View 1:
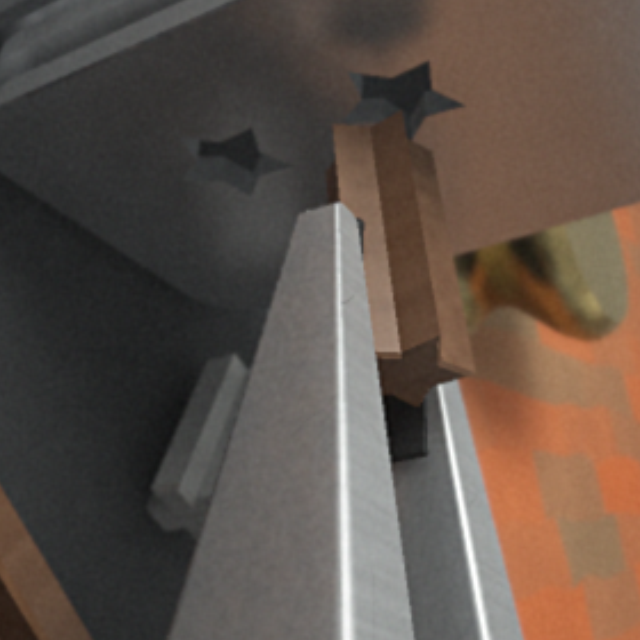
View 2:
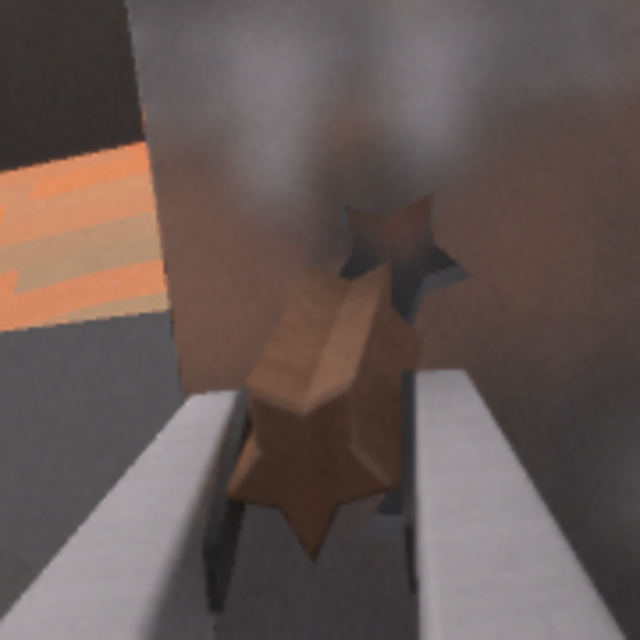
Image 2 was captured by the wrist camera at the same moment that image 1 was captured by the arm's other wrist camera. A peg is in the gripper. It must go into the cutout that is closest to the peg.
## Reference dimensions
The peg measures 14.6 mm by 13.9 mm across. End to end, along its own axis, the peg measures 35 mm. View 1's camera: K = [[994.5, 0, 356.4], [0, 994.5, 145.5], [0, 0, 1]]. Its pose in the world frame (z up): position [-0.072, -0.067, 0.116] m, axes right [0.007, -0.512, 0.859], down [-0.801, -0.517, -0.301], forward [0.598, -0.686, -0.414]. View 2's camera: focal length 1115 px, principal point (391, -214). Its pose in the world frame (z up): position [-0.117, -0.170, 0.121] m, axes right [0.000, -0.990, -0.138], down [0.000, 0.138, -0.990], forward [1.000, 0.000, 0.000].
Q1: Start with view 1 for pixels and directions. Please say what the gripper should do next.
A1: Swing the peg's back end 5.7 degrees left and 7.5 degrees farther from the camera, pivoting on its tip. Turn it 2.2 degrees counterclockwise, as seen from its back end. Move the peg 3.3 mm right and 3.4 mm farther from the camera. Then guide it straight in.
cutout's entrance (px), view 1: (399, 101)
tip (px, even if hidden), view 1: (375, 146)
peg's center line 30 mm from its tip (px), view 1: (402, 339)
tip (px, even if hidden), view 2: (355, 319)
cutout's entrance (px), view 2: (394, 262)
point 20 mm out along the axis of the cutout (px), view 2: (395, 345)
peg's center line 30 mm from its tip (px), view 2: (314, 438)
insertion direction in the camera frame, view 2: [0.00, 0.00, 1.00]
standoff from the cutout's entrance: 10.5 mm
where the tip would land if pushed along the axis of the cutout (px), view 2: (358, 278)
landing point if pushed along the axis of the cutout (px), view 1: (374, 86)
